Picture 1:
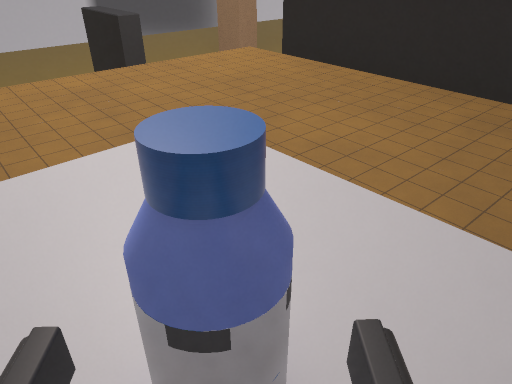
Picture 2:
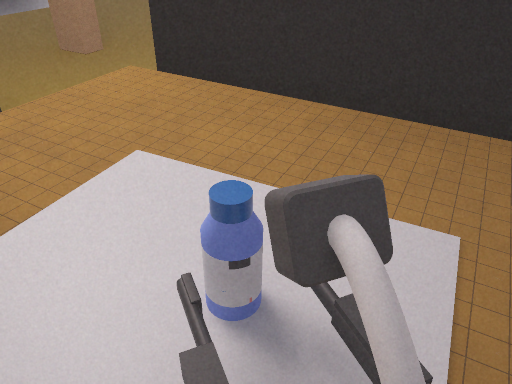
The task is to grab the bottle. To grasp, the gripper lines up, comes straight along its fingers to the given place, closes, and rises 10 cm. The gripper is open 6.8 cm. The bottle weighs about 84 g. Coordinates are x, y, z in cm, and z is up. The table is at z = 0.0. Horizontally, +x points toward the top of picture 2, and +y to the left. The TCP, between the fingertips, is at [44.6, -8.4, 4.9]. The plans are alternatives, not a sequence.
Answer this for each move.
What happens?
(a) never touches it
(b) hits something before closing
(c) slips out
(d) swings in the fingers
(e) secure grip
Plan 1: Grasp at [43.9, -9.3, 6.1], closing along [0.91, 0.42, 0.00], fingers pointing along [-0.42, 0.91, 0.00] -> b
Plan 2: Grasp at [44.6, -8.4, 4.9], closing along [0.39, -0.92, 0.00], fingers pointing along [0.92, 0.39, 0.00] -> c
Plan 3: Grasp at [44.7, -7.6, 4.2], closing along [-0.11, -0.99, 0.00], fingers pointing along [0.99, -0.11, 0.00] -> c
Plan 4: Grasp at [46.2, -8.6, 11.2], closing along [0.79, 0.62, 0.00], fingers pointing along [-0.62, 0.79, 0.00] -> a
